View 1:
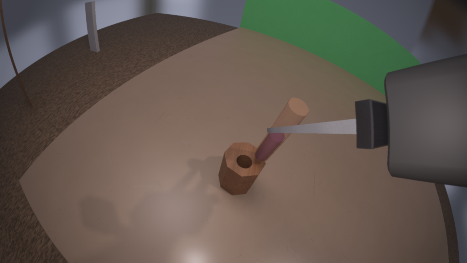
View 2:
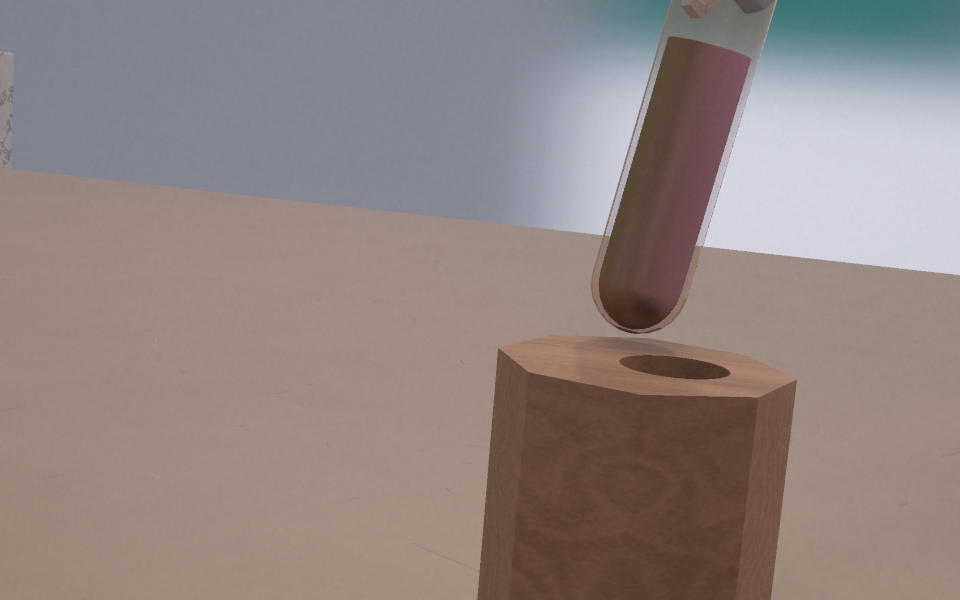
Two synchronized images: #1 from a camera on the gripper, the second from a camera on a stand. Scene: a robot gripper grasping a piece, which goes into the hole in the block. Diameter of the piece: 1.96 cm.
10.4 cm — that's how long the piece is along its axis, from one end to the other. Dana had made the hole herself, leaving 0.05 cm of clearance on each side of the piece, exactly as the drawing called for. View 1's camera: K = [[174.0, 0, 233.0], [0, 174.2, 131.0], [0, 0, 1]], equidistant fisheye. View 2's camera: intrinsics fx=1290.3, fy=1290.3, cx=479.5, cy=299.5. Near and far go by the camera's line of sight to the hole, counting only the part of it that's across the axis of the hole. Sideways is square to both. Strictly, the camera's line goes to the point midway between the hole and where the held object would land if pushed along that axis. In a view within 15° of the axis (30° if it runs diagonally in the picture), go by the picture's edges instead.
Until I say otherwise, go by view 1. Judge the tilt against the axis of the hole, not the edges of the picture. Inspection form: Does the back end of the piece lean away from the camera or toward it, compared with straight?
The back end leans 10° toward the camera.
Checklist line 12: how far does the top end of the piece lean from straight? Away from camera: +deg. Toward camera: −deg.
-10°
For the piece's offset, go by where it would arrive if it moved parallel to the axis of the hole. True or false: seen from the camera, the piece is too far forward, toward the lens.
False
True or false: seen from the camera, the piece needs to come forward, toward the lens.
True
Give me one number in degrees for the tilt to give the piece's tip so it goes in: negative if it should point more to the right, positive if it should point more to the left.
-5°
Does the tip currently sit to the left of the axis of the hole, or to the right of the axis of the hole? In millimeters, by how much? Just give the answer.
15.0 mm right
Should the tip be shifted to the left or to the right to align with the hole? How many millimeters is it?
15.0 mm left
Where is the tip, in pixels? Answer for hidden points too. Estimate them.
(259, 157)
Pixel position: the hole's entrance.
(244, 161)
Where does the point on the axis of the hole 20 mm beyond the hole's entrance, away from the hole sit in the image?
(248, 152)
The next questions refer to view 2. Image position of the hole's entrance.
(674, 366)
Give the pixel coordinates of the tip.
(626, 330)
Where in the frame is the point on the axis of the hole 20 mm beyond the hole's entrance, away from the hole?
(685, 260)
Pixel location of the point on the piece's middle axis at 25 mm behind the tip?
(661, 210)
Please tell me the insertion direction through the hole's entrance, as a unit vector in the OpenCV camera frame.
[-0.08, 0.99, 0.15]
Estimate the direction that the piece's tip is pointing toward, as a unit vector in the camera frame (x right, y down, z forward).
[-0.27, 0.95, 0.13]
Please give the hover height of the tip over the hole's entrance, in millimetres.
2.8
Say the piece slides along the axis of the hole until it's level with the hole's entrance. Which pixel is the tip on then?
(624, 344)
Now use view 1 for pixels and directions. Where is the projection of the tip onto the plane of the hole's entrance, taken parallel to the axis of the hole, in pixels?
(258, 158)
